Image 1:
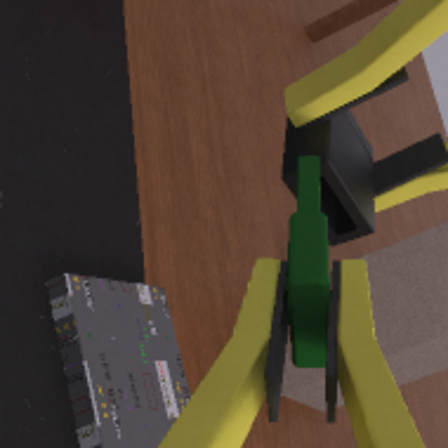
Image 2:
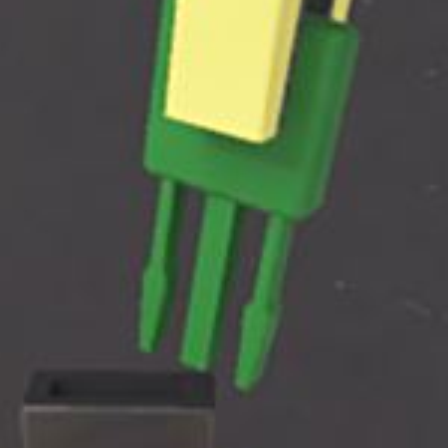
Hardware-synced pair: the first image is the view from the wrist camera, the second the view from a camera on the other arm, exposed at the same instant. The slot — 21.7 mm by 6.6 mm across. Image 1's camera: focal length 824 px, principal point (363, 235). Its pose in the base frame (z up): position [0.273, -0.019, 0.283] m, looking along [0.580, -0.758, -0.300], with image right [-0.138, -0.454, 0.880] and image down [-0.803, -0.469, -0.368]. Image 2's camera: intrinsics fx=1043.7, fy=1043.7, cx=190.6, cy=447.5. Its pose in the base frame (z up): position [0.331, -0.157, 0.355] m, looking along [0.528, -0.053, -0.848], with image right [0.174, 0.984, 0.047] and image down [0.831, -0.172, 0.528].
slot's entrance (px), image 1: (329, 206)
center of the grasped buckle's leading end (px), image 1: (309, 188)
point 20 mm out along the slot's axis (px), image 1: (327, 263)
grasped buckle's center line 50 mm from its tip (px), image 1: (310, 324)
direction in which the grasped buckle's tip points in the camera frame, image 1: [-0.05, -0.59, 0.81]
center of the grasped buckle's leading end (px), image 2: (199, 361)
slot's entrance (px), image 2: (120, 388)
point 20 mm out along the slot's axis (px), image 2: (117, 262)
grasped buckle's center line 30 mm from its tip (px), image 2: (233, 170)
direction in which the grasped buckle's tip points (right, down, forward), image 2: [-0.15, 0.80, 0.58]
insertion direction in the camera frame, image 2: [-0.01, 0.88, 0.48]
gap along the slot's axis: 5.0 mm
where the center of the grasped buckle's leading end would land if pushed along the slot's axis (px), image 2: (199, 391)
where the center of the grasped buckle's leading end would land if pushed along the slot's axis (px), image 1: (310, 174)
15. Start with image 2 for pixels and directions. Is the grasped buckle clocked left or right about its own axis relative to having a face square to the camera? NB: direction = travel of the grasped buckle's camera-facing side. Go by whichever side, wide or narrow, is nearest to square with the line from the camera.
left
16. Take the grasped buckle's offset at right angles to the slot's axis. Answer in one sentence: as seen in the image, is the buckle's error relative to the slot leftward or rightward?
Its error is rightward.
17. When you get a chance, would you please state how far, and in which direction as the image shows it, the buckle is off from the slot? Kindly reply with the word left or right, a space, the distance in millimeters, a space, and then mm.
right 12.0 mm
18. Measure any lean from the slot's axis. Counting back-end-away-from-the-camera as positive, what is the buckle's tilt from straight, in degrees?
-7 degrees
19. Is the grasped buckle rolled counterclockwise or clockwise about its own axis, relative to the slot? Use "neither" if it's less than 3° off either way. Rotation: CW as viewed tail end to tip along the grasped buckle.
clockwise
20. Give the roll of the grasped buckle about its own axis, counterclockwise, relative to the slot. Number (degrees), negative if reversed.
-25
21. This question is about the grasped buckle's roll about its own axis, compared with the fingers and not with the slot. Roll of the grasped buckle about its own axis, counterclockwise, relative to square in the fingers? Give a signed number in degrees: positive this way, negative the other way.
0
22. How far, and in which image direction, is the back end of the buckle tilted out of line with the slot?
8° to the right
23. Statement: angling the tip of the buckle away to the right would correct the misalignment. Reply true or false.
true
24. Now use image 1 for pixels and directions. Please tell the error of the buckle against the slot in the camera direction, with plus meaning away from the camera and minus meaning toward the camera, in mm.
-10.9 mm
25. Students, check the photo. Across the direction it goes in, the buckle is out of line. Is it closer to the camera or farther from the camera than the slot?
Closer
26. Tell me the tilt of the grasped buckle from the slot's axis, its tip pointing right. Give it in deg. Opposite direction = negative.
-2
